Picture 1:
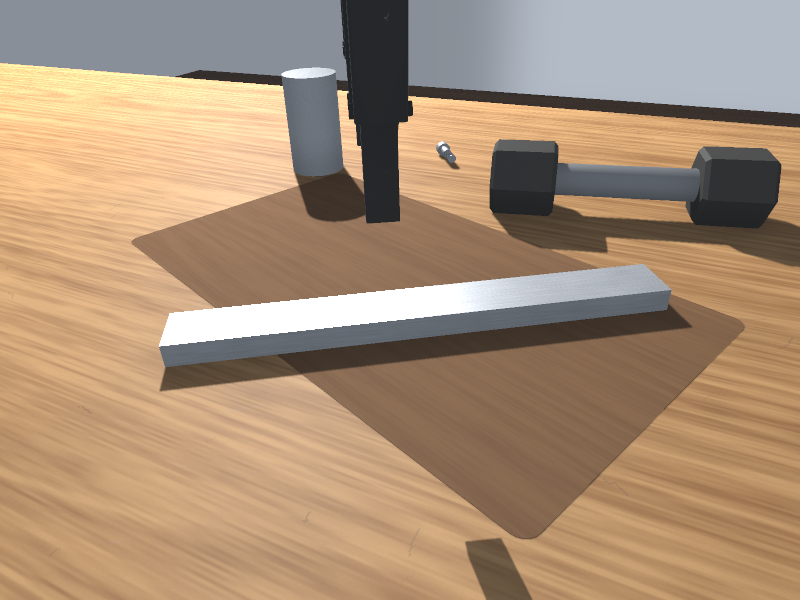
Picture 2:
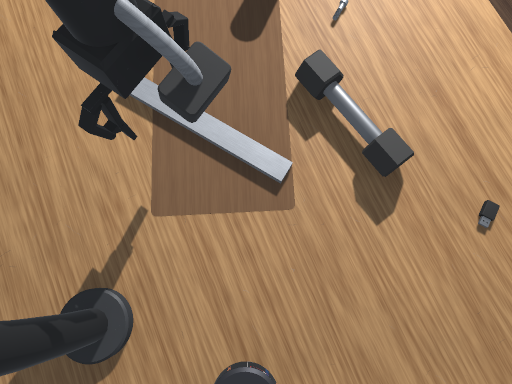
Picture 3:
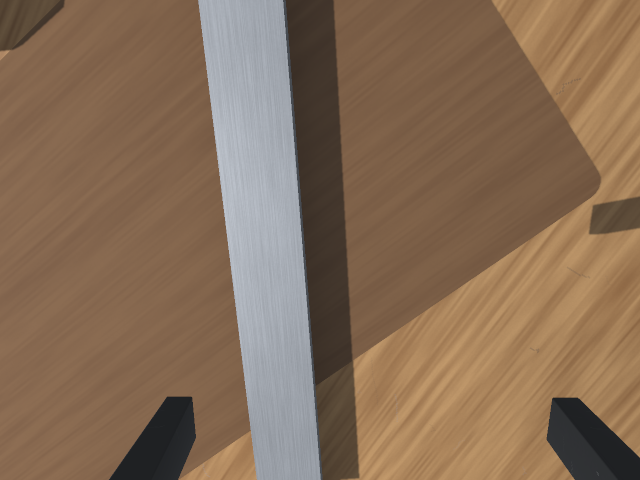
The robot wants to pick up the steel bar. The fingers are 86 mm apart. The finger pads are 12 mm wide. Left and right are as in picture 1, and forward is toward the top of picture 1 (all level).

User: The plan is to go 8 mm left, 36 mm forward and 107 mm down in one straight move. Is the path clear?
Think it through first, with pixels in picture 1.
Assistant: Path of the gripper's tip: (375, 175) to (373, 334)
Height above the table: 101 mm to -5 mm
After 108 mm, a finger hits the table at (388, 375).
Answer: No.
